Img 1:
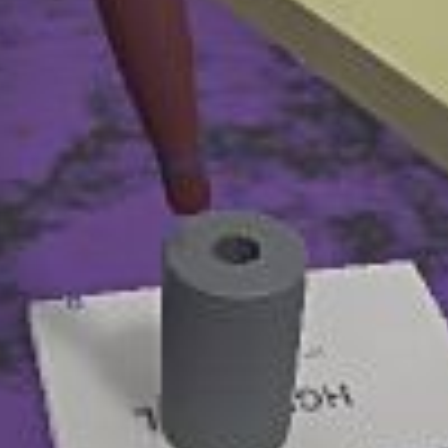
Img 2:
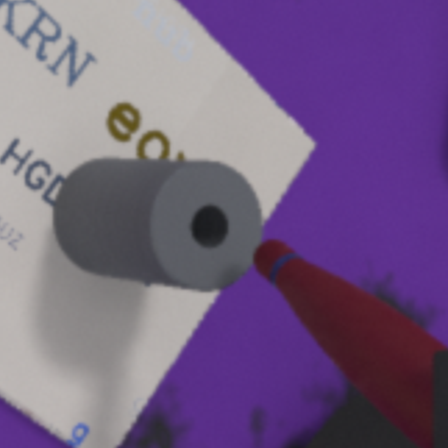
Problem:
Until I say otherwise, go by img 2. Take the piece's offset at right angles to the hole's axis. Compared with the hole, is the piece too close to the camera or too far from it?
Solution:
Too far
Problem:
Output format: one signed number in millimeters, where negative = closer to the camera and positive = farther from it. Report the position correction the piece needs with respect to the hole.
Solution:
-4.9
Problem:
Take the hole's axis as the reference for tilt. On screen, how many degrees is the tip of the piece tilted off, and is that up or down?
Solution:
21°, up
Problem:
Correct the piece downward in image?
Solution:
No
